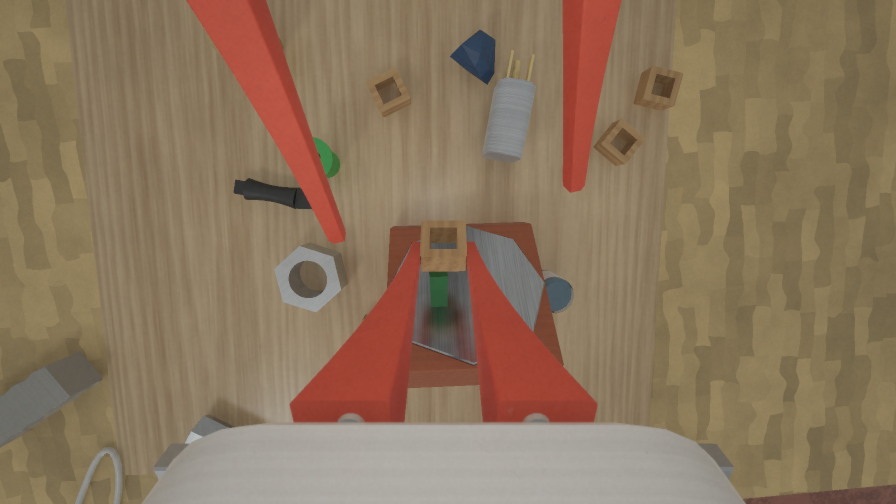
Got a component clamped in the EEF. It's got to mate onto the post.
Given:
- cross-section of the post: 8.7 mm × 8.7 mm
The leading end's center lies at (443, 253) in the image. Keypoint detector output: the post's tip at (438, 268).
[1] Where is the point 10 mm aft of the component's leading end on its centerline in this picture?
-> (443, 240)
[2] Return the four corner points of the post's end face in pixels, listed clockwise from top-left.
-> (428, 261), (446, 260), (447, 276), (429, 277)
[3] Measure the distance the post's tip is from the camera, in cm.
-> 17.6 cm
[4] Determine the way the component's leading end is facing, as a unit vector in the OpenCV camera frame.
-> [0.01, 0.61, 0.80]
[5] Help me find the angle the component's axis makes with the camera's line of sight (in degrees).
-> 36
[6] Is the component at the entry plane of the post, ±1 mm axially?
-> yes
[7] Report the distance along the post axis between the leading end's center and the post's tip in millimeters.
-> 0.6 mm
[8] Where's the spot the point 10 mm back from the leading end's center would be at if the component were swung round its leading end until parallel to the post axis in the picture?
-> (443, 241)
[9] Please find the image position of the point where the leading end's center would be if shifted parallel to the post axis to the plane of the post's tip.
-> (443, 254)
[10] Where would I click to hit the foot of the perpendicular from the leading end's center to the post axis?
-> (438, 268)
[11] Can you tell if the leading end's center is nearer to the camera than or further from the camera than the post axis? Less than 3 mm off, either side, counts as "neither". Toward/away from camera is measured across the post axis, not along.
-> further
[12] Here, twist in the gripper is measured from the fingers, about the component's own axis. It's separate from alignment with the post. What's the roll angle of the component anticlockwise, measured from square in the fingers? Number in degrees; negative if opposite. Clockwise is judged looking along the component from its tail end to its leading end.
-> 0
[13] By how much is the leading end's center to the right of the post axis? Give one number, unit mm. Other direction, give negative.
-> 2.7
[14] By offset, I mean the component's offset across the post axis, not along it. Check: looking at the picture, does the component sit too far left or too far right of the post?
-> Too far right
